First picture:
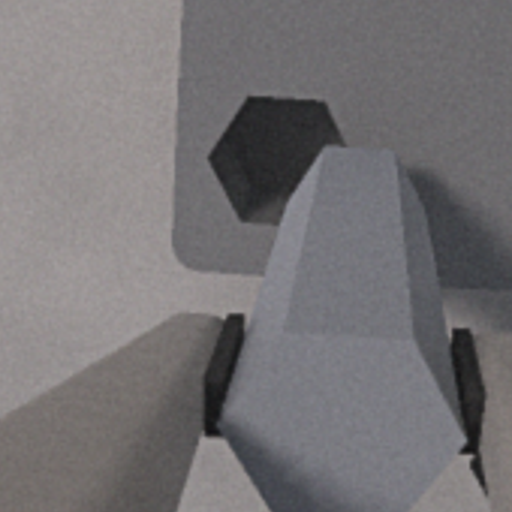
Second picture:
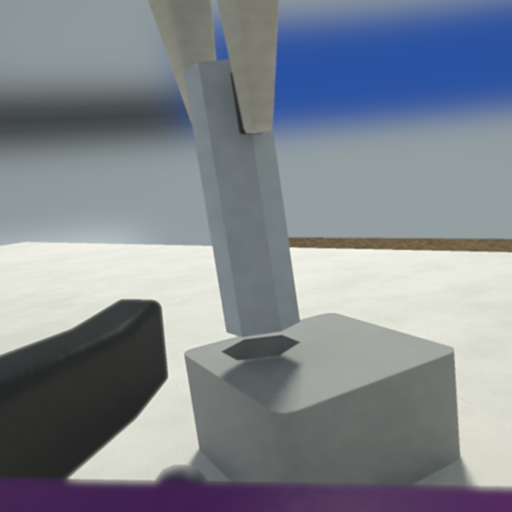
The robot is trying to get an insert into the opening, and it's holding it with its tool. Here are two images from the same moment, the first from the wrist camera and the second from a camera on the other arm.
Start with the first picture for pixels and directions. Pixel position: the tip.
(356, 206)

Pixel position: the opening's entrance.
(282, 162)

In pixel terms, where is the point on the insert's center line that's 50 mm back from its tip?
(348, 331)

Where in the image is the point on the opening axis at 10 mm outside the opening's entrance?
(280, 177)

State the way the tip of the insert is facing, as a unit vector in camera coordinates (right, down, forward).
[0.04, -0.22, 0.98]

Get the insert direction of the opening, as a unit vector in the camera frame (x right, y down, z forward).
[-0.02, -0.22, 0.97]

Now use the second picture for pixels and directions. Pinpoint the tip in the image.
(263, 327)

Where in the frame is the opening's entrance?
(261, 346)

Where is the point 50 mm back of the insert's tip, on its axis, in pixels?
(237, 153)

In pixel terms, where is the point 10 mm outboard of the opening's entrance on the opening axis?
(257, 316)

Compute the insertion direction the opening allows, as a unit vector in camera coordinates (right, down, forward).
[0.08, 0.98, 0.20]

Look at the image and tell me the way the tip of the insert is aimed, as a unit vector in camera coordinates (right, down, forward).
[0.12, 0.98, 0.15]

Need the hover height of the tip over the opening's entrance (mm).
9.8 mm

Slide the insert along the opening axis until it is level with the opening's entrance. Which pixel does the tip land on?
(267, 358)

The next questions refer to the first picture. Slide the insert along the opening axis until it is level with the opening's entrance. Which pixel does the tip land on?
(353, 189)

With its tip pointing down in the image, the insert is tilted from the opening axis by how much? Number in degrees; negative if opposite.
0

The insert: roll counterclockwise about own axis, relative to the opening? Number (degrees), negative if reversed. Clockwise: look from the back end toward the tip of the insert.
+1

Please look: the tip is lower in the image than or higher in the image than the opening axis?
lower

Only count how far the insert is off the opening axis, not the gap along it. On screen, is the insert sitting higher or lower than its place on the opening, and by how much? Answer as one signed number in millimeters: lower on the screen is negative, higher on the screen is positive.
-4.7 mm

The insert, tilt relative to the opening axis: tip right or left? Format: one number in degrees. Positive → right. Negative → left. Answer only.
+4

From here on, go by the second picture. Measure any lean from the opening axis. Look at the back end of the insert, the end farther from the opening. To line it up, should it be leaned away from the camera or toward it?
Toward it

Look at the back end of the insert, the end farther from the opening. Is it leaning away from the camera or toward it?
Away
